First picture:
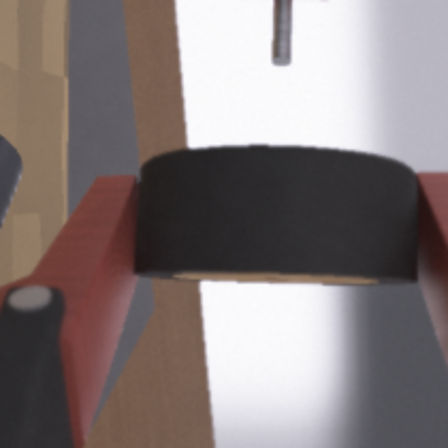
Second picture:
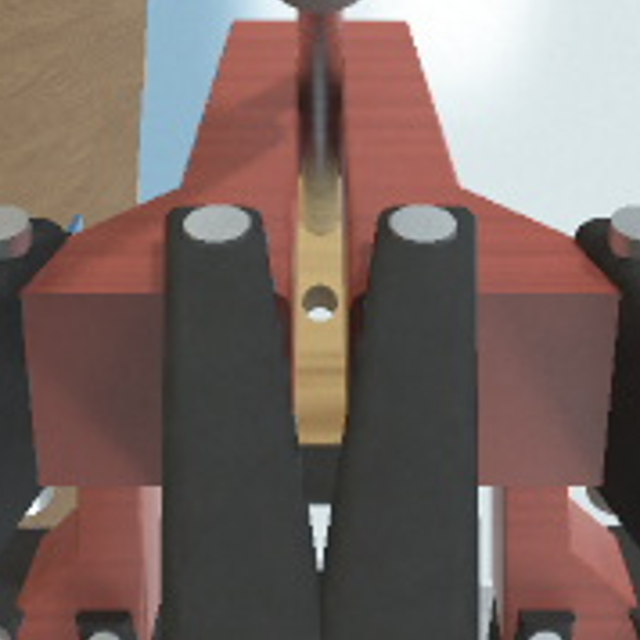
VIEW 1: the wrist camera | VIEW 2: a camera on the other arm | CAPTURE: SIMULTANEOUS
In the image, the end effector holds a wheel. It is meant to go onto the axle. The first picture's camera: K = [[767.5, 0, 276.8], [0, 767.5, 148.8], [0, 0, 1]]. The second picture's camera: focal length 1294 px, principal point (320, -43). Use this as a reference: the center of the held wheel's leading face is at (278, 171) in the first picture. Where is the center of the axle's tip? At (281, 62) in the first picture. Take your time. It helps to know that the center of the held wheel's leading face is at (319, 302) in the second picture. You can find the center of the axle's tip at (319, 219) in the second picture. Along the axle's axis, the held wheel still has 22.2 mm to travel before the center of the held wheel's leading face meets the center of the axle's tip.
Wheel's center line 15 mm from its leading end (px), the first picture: (276, 260)
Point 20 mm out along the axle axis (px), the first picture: (278, 164)
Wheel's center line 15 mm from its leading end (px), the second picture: (319, 320)
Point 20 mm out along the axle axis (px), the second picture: (319, 280)
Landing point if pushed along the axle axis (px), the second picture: (319, 237)
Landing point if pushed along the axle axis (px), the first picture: (281, 56)

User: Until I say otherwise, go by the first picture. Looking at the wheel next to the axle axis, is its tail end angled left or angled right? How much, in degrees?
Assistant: 0 degrees

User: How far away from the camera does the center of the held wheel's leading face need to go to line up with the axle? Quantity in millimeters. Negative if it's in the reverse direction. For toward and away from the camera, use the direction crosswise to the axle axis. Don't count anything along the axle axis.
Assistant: +2

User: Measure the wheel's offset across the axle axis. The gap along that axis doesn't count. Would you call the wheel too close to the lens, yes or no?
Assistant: Yes

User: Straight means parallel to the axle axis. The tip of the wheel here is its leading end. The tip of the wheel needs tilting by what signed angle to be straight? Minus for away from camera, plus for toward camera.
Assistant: -9°

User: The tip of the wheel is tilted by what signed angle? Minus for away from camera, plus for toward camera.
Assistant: +9°
